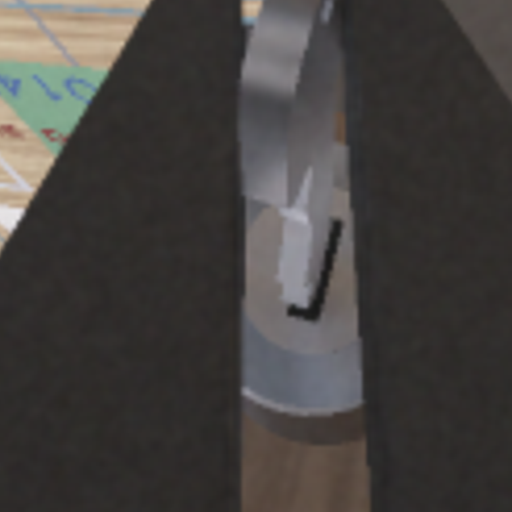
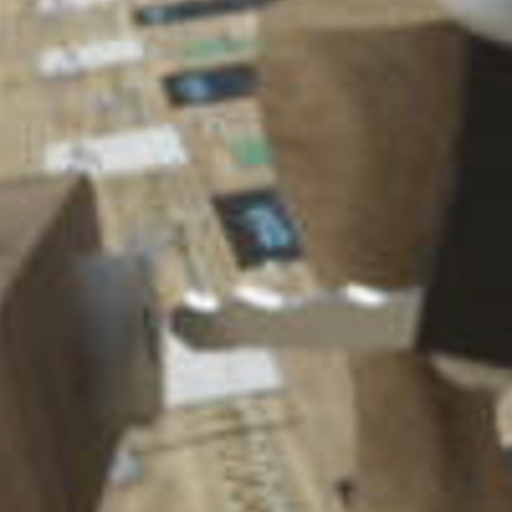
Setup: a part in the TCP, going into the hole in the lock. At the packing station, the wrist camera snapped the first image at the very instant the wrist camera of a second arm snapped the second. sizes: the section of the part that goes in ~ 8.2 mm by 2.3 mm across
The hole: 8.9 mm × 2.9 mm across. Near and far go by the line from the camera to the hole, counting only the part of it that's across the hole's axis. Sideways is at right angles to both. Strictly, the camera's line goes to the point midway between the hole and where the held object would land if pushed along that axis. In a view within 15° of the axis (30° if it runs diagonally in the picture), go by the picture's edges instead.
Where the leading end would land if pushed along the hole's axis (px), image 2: (146, 322)
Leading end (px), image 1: (304, 281)
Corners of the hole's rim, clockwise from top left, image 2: (146, 303), (156, 365), (153, 375), (142, 311)

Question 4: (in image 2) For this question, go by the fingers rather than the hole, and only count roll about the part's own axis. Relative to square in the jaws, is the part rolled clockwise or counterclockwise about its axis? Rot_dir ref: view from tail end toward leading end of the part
Clockwise
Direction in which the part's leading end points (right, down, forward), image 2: [-1.00, 0.01, 0.08]
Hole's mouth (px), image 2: (149, 339)
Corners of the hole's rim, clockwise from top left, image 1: (313, 213), (344, 220), (318, 323), (286, 315)
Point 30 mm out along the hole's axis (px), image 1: (259, 103)
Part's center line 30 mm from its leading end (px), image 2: (398, 315)
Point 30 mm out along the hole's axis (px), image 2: (379, 317)

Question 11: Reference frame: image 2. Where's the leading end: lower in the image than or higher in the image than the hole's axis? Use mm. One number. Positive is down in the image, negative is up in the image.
-2.2

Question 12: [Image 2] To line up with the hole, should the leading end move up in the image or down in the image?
Down

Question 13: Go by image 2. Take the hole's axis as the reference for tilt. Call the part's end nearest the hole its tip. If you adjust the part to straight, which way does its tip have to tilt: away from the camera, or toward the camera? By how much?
Toward the camera, 8 degrees

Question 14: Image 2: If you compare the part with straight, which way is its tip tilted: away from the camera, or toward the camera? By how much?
Away from the camera, 8 degrees
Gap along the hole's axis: 2.9 mm

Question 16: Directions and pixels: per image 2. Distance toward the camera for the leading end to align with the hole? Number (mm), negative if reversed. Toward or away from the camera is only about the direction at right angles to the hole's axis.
-0.9
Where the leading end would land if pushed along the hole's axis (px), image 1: (309, 294)

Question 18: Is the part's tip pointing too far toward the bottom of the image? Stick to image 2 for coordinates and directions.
No
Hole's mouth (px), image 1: (316, 267)
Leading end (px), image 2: (168, 320)
